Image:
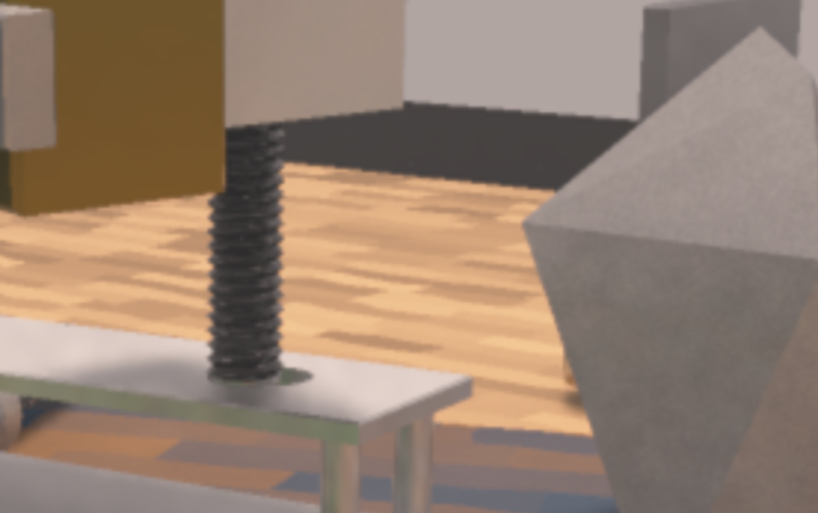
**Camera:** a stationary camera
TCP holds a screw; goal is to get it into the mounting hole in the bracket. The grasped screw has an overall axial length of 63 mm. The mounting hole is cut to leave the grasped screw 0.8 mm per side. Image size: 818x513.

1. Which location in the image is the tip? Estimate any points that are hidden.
(244, 379)
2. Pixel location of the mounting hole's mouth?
(269, 376)
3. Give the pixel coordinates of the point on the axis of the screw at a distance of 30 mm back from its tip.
(246, 146)
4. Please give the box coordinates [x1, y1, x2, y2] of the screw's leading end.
[207, 371, 282, 388]
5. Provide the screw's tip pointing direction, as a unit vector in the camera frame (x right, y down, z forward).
[0.04, 0.96, 0.29]
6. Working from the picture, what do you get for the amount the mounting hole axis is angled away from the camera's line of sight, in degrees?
76.9 degrees
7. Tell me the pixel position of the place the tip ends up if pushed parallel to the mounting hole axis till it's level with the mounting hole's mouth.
(244, 390)
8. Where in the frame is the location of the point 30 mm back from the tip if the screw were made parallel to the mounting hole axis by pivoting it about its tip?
(246, 146)
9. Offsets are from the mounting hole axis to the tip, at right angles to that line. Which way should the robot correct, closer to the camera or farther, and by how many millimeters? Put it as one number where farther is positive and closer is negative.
+8.0 mm
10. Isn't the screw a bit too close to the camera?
Yes
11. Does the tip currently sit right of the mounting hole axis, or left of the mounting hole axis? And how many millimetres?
left, 3.2 mm
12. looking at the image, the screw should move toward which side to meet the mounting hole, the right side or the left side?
the right side
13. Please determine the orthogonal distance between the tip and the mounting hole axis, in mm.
8.6 mm
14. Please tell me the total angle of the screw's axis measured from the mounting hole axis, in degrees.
0.1 degrees
